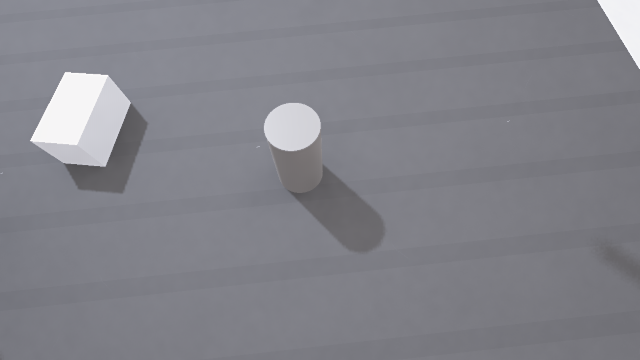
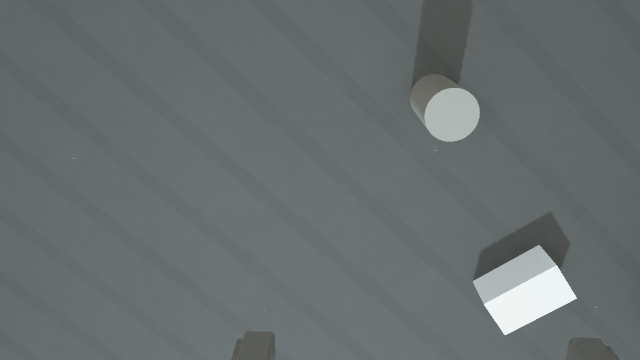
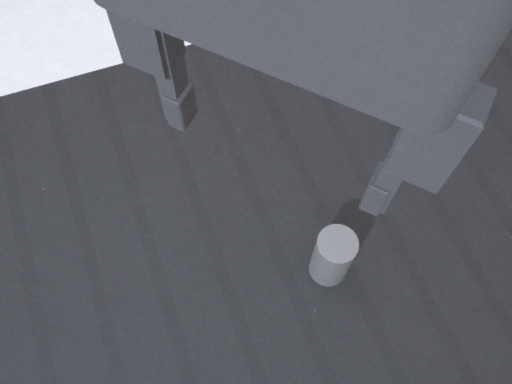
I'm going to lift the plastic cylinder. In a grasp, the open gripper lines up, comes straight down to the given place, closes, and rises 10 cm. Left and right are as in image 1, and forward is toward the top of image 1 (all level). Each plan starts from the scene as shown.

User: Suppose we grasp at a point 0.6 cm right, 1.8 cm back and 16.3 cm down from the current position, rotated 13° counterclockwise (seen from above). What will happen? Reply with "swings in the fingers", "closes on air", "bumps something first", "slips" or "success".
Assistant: bumps something first

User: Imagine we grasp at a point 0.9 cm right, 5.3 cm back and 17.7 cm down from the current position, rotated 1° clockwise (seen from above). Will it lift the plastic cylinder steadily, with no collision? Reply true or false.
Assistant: true

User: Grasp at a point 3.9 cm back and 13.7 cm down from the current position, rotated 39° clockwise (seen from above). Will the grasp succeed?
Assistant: No

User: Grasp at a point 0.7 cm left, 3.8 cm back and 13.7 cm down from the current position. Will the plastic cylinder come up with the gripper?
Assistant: No.
